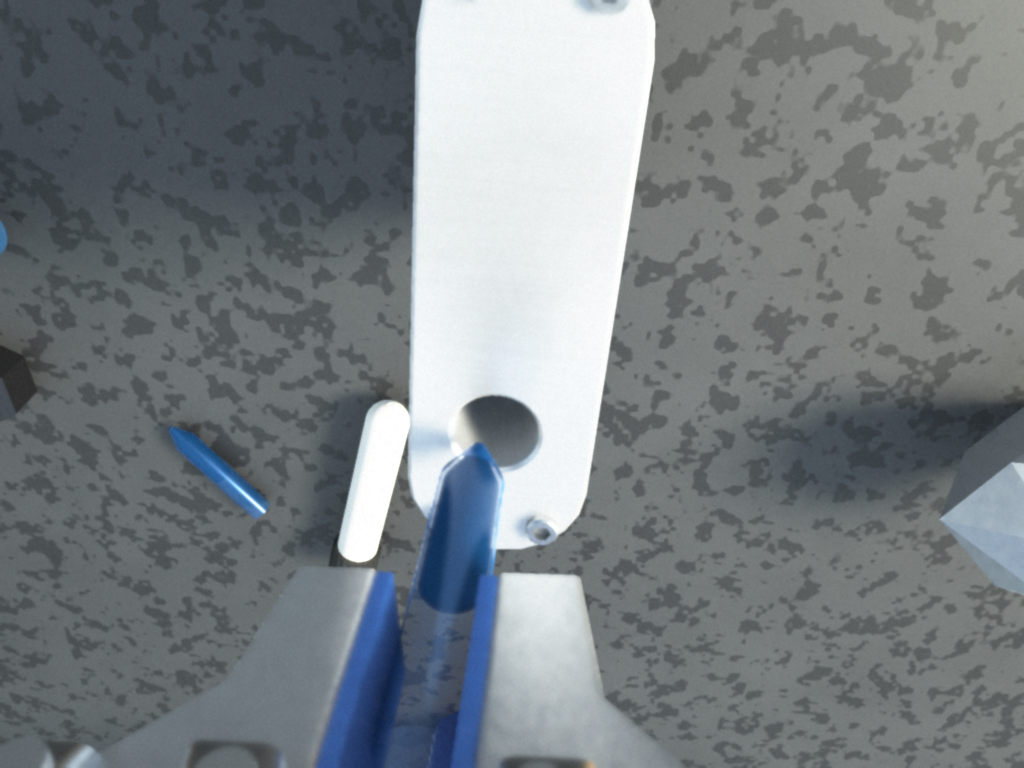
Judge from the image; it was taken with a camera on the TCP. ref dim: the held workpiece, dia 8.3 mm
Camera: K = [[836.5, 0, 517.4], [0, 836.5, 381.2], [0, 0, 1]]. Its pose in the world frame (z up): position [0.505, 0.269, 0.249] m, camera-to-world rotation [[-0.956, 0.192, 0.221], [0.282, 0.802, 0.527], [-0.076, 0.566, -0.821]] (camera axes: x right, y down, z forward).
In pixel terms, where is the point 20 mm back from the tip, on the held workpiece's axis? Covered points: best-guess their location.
[458, 550]
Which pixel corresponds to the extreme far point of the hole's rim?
[489, 469]
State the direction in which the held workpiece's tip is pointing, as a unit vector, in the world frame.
[0.03, 0.07, -1.00]
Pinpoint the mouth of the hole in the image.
[495, 434]
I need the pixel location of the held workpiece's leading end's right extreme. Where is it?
[485, 450]
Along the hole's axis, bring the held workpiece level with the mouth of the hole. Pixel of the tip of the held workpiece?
[479, 440]
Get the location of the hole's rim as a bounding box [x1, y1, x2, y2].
[452, 397, 538, 469]
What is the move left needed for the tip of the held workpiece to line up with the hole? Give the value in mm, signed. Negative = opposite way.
-2
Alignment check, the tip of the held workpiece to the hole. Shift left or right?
right
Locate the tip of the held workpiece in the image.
[478, 448]
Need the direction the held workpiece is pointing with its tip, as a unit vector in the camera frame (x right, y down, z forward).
[0.07, -0.50, 0.86]
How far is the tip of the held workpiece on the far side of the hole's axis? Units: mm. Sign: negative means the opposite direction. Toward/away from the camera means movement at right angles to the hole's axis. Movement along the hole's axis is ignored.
1
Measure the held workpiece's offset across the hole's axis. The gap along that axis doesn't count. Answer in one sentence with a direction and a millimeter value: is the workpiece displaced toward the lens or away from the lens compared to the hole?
It is displaced 1 mm away from the lens.
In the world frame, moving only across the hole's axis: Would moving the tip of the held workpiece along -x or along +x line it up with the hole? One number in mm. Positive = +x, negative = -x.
-2
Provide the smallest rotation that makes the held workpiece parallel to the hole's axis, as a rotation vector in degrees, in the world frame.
[0, 0, 0]
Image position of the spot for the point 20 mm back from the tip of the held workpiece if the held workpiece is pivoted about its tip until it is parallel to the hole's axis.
[458, 550]
